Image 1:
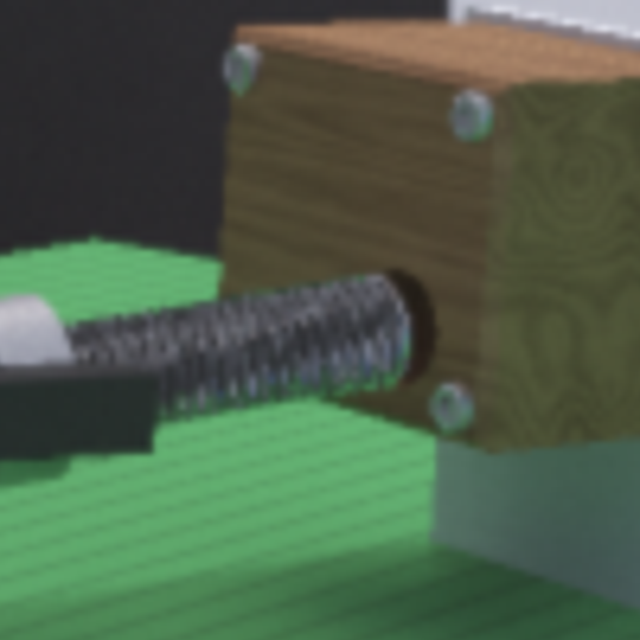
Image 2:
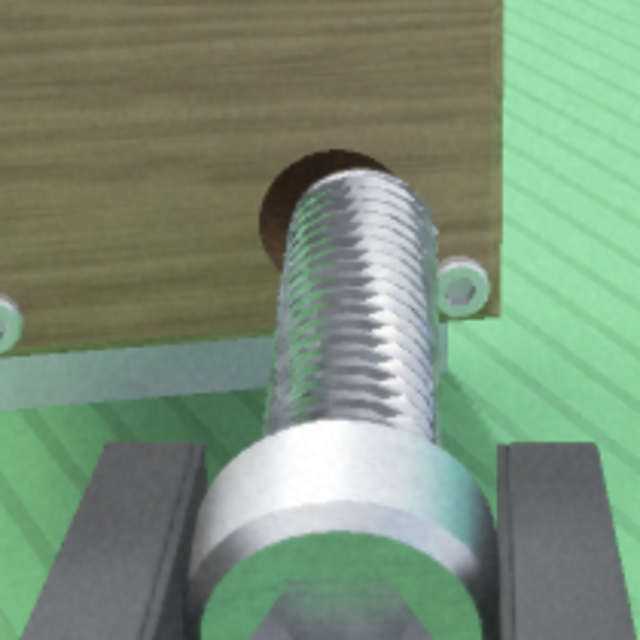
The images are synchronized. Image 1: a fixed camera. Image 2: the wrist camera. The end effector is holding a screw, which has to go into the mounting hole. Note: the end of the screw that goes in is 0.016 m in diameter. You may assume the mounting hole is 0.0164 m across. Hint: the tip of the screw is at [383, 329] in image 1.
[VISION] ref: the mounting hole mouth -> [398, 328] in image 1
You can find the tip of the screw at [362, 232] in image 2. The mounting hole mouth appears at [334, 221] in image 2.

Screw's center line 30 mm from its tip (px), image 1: [190, 361]
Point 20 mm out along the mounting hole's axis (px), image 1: [286, 337]
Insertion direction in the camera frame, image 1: [0.77, 0.00, 0.64]
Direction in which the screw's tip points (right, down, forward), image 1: [0.86, -0.10, 0.49]
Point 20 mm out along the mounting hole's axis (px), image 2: [359, 297]
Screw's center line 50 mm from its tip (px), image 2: [347, 525]
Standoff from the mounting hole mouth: 4.9 mm
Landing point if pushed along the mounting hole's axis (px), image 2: [356, 214]
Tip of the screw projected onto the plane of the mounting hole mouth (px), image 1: [410, 327]
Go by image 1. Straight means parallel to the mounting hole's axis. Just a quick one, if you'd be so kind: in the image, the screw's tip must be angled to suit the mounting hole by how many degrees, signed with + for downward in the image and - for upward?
+4°
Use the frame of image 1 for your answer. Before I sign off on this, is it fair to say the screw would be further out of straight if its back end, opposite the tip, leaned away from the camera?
Yes
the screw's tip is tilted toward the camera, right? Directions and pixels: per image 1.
yes
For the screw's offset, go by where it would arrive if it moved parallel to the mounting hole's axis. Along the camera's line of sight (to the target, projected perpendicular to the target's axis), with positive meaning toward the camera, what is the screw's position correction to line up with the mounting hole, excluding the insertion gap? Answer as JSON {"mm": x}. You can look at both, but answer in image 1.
{"mm": -2.4}
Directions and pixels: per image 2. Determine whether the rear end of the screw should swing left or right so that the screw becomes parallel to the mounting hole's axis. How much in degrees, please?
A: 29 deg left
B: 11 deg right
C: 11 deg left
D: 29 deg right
B
